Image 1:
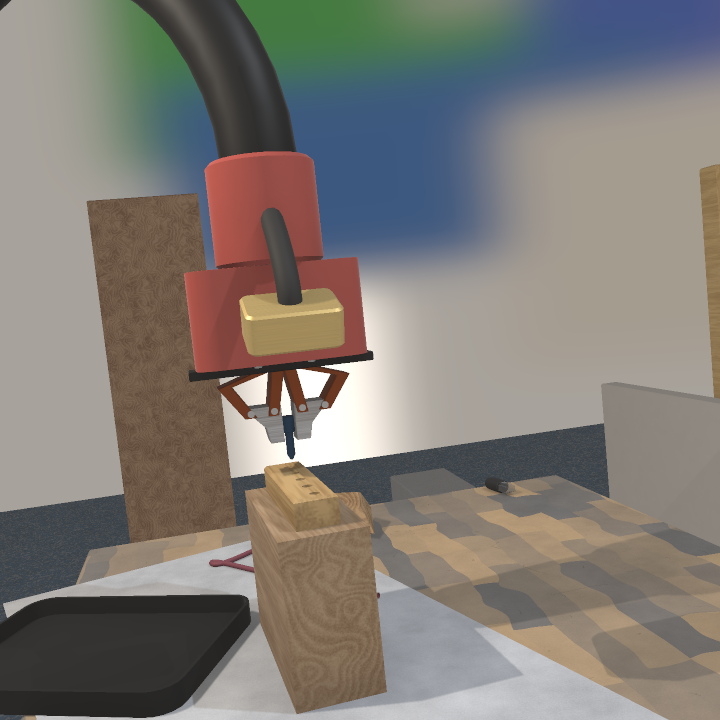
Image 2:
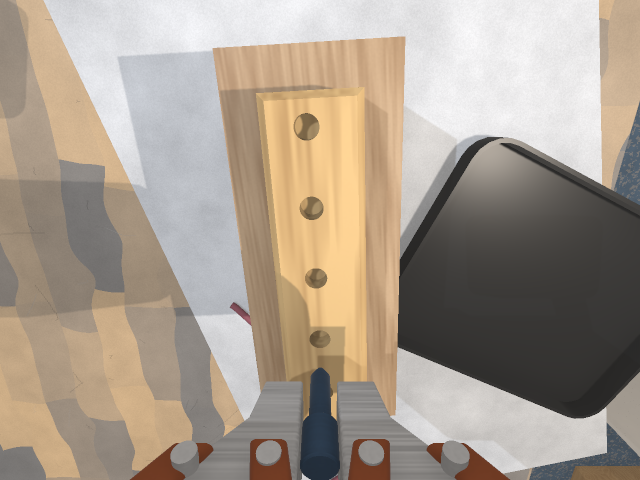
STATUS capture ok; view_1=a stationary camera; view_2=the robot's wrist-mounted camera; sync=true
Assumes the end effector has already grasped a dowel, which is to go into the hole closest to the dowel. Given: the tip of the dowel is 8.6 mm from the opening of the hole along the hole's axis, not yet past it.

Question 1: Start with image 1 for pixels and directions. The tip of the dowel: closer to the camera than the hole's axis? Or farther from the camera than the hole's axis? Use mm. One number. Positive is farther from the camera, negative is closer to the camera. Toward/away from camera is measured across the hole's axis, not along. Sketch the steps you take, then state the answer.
Image 1: leading end at [291, 459], hole at [294, 473]
Image 2: leading end at [320, 369], hole at [319, 339]
Let g be the gap along the axis, d the offset away from image 1's camera, and s the offset to the right in image 1
s ≈ -0.6 mm
In image 1 it looks 9.3 mm out along the axis: 0.98 g + 0.21 d = 9.3
In image 2 it looks 8.4 mm out along the axis: 0.58 g + 0.81 d - 0.09 s = 8.4
Solving: g = 8.6 mm, d = 4.1 mm
So: 4.1
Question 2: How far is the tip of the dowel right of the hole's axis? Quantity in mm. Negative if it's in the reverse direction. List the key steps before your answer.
Leading end at [291, 459], hole at [294, 473]
Gap along the axis ≈ 8.6 mm
Pushed straight in, it lands at [293, 471]
Its miss has a component of 0.9 px left
Scale that way ≈ 1.52 px/mm
Offset = 0.9 / 1.52 = 0.6 mm
So: -0.6
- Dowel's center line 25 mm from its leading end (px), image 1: [287, 422]
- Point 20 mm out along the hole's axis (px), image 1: [291, 443]
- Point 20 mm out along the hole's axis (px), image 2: [319, 387]
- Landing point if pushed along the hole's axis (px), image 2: [320, 350]
